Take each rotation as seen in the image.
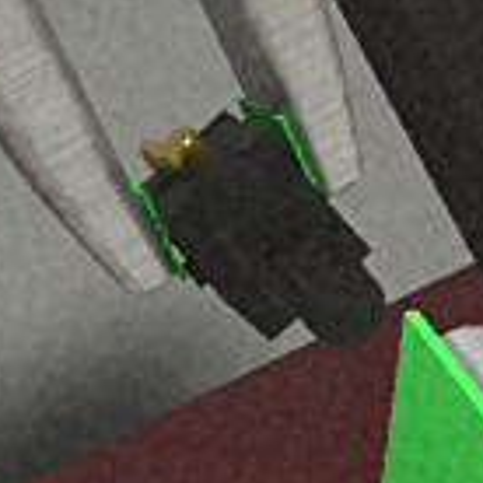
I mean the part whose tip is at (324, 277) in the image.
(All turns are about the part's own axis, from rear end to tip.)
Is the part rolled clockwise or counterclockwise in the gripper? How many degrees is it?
counterclockwise, 15.1°
